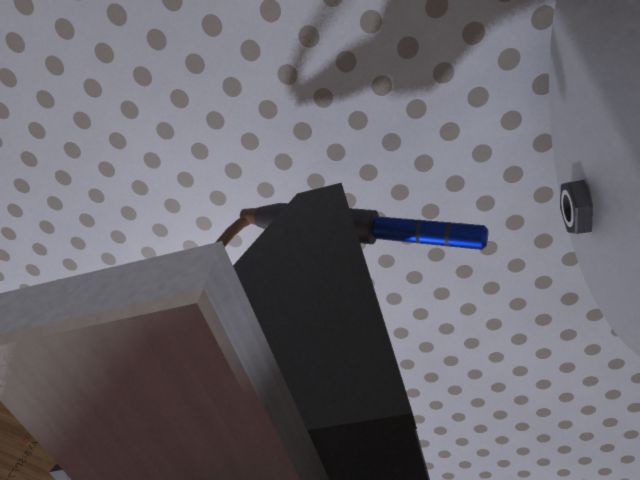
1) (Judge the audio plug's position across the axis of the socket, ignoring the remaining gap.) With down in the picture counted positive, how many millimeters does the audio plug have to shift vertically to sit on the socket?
-4.5 mm

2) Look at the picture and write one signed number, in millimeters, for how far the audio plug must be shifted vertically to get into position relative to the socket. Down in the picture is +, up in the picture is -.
-4.5 mm

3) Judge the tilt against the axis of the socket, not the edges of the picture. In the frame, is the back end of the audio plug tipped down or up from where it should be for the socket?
up

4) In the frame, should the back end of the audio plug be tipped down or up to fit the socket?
down

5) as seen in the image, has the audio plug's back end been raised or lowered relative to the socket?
it's been raised.

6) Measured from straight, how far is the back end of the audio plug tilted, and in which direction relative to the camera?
12°, away from the camera

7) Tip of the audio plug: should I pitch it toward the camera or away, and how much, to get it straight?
Away, 12°

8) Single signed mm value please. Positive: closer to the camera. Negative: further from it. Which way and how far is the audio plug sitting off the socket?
3.2

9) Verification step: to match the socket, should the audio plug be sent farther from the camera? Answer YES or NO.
YES

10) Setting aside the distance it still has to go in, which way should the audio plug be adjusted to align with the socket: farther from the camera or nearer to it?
Farther
